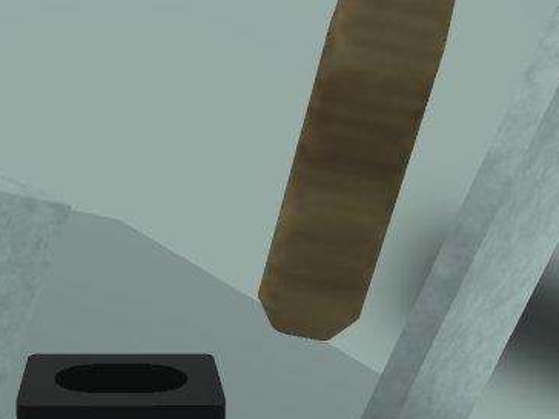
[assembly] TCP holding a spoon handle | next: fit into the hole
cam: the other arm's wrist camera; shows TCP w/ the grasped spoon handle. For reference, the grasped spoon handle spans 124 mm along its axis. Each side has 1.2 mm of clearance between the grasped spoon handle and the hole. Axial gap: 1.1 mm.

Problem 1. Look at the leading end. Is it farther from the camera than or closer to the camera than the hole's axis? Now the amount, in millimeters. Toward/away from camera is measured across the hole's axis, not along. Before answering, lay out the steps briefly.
Leading end at (301,330), hole at (120,377)
Gap along the axis ≈ 1.1 mm
Pushed straight in, it lands at (300,337)
Its miss has a component of 46.3 px farther from the camera
Scale that way ≈ 2.5 px/mm
Offset = 46.3 / 2.5 = 18.5 mm
=> 18.5 mm farther
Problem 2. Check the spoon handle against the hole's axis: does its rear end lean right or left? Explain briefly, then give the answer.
Leading end at (301,330)
30 mm back along its center line: (360,125)
If it were straight, that would be at (312,116)
The difference has a component of 45.6 px right
At about 7.76 px/mm, that's 45.6 / 7.76 = 5.9 mm
Its rear end leans asin(5.9 / 30) = 11° that way, so its leading end points left
=> Right
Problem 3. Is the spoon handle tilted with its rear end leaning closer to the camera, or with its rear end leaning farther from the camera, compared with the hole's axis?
Closer
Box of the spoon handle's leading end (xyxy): [271, 320, 331, 340]
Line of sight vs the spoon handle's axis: 67°
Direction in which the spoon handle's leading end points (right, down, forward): [-0.18, 0.90, 0.40]
